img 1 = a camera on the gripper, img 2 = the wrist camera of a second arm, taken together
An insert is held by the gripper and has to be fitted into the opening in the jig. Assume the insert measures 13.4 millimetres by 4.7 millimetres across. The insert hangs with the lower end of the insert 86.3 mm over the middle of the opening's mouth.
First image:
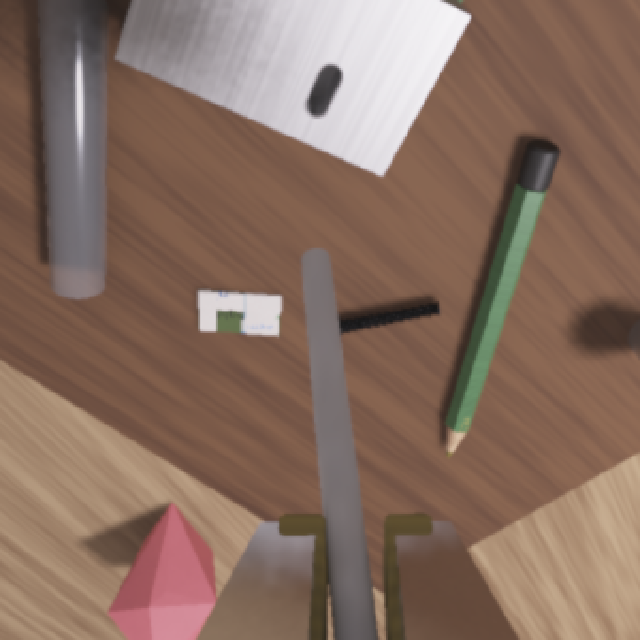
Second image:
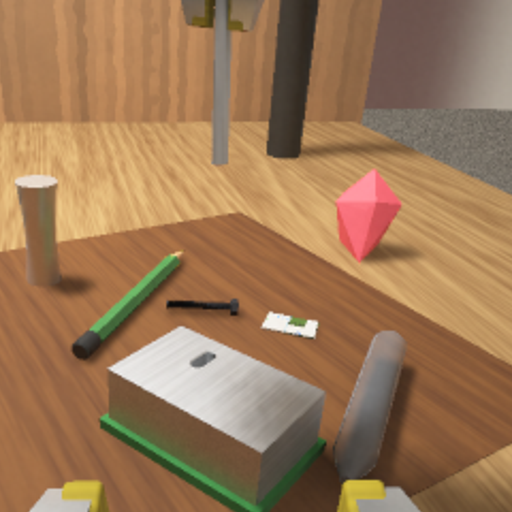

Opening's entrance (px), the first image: (323,91)
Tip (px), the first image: (316,276)
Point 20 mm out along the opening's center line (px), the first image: (323,118)
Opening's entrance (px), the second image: (203,359)
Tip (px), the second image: (220,164)
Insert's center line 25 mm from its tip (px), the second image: (221,94)
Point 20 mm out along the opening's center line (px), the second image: (205,319)
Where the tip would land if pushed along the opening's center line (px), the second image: (208,355)
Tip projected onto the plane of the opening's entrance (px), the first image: (318,102)

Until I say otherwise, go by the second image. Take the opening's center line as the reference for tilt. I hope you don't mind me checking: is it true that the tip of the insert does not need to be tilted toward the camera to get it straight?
Yes

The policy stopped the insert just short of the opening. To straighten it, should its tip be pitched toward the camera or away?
Its tip should be pitched away from the camera.

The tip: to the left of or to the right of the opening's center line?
Right

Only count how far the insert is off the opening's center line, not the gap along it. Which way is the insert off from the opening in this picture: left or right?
right

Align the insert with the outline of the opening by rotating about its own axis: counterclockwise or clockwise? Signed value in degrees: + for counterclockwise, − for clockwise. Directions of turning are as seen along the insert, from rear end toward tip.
-27

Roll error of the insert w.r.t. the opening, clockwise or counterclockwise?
Counterclockwise

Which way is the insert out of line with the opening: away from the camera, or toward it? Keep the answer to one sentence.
It is out of line away from the camera.

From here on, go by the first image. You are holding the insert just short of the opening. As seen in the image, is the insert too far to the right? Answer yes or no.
No

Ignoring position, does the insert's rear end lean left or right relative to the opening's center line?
Right

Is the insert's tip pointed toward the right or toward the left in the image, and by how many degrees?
Toward the left, 5°
